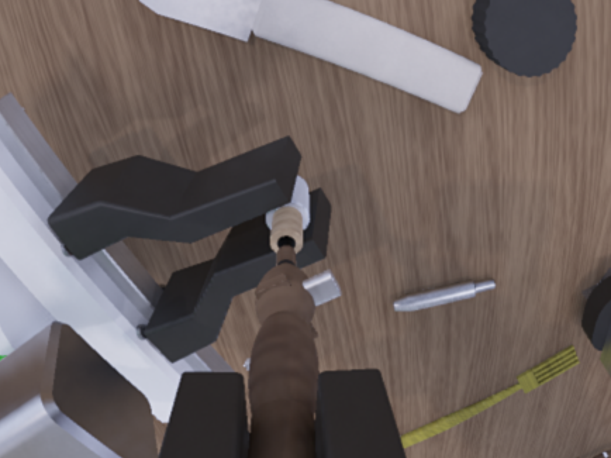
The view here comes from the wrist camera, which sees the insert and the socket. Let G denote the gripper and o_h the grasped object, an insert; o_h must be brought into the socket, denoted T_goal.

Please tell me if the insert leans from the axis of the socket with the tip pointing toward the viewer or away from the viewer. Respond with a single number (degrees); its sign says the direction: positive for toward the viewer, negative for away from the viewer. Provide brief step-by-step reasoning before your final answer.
If it were straight, the insert would be seen about 35° from end-on
It's seen about 28° from end-on
Its back end leans 35 - 28 = 7° toward the viewer, so its tip points away from the viewer
So: -7
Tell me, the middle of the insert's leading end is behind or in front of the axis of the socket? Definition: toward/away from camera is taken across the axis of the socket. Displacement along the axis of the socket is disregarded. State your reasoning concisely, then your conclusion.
Tip at [286, 253], socket at [286, 243]
Gap along the axis ≈ 6.6 mm
Pushed straight in, it lands at [287, 235]
Its miss has a component of 8.1 px toward the viewer
Scale that way ≈ 4.02 px/mm
Offset = 8.1 / 4.02 = 2.0 mm
So: In front
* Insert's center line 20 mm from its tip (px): [285, 311]
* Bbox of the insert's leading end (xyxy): [276, 245, 295, 261]
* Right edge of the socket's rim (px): [296, 244]
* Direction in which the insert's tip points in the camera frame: [0.04, -0.36, 0.93]
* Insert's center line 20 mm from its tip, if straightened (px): [282, 323]
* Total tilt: 7°
